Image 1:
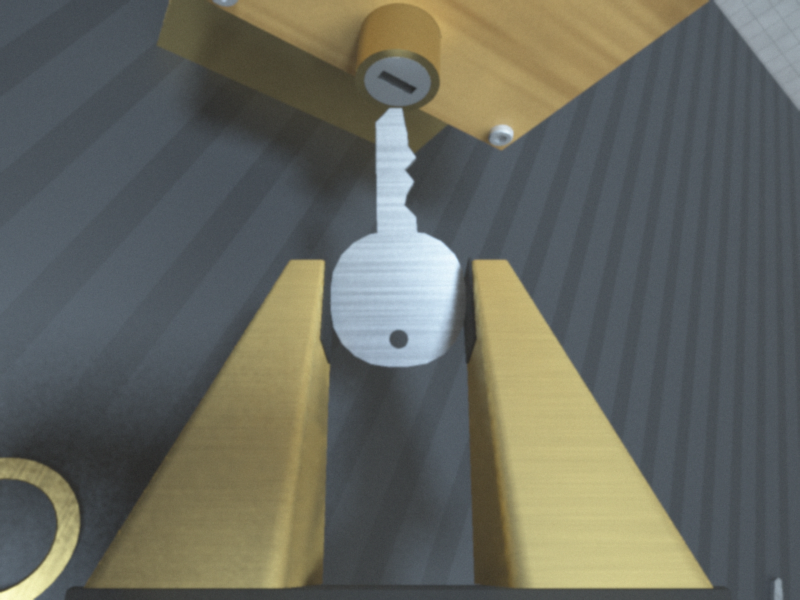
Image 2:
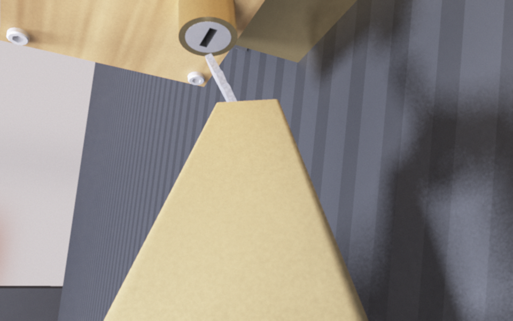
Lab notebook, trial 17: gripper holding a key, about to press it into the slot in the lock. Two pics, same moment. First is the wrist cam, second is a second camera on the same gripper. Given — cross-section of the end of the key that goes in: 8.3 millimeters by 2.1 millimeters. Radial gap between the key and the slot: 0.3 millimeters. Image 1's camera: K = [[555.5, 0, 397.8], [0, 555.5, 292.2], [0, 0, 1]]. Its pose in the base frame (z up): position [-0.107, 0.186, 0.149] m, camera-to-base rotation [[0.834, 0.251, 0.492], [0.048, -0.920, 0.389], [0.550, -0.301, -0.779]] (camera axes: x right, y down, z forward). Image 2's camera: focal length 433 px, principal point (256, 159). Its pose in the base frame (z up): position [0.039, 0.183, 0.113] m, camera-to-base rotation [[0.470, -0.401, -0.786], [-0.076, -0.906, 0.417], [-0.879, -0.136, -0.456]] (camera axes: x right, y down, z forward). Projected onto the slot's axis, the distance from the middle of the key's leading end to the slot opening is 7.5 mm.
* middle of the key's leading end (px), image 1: (395, 110)
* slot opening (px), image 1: (397, 82)
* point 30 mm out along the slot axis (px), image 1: (390, 200)
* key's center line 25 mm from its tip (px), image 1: (397, 227)
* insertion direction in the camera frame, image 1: [0.05, -0.92, 0.39]
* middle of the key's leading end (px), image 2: (208, 57)
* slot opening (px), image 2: (208, 37)
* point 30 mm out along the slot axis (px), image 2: (211, 120)
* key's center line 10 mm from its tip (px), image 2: (221, 80)
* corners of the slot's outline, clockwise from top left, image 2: (209, 27), (217, 29), (206, 47), (199, 45)
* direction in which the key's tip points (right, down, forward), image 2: [-0.41, -0.79, 0.46]
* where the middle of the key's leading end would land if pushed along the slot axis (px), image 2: (208, 37)
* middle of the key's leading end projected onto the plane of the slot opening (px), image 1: (397, 82)
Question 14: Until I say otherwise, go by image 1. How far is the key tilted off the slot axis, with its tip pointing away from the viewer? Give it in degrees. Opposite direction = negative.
-20
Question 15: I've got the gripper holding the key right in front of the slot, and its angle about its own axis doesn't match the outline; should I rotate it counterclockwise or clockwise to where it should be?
Rotate it 34° clockwise.
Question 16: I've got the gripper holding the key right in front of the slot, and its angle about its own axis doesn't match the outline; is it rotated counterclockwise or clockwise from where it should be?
It's rotated 34° counterclockwise from where it should be.
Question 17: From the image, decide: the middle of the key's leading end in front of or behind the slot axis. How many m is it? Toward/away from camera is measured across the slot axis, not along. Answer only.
0.0000 m
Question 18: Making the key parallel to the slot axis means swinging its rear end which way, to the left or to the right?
left
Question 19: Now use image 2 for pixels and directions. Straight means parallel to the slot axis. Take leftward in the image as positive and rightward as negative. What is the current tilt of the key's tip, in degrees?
19°
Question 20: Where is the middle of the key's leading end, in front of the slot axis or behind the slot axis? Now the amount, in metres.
0.0000 m
